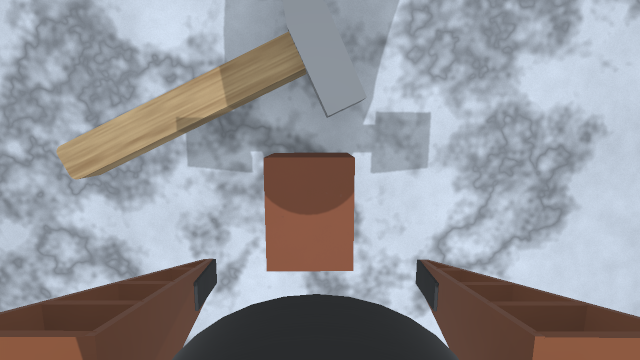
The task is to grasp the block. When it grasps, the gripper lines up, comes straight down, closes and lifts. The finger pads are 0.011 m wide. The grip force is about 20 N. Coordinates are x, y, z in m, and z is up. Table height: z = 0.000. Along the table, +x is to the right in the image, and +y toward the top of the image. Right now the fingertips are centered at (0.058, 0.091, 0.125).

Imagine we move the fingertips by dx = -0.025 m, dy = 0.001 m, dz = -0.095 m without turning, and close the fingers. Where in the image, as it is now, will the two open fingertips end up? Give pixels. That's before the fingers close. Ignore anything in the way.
(224, 211) and (339, 211)

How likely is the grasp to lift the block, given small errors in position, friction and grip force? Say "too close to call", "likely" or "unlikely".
unlikely
